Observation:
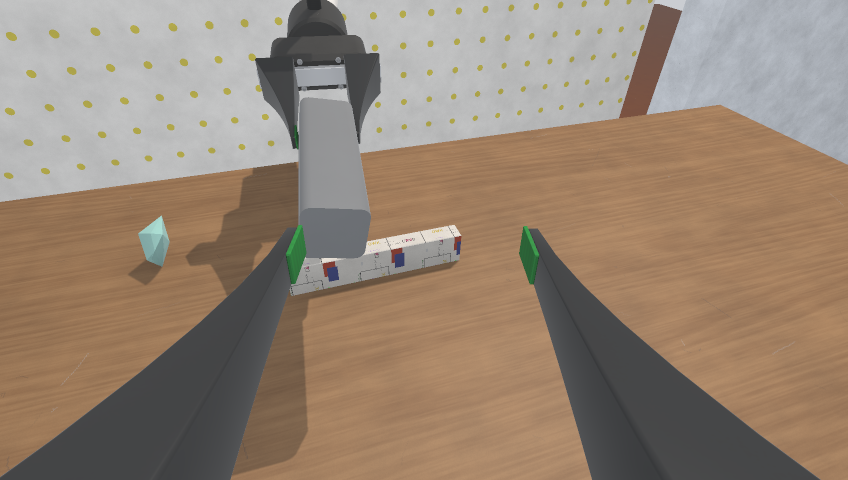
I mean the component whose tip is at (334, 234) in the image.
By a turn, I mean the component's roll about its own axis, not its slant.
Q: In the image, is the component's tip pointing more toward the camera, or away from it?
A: Toward
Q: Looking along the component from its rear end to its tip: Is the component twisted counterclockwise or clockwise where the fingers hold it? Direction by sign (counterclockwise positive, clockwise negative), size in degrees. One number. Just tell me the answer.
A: 10
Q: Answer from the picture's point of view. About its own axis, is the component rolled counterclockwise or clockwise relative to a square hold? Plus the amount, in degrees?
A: Clockwise, 10 degrees
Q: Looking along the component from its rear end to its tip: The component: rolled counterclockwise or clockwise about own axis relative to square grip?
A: Counterclockwise
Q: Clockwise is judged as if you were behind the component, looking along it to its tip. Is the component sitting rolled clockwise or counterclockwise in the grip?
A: Counterclockwise
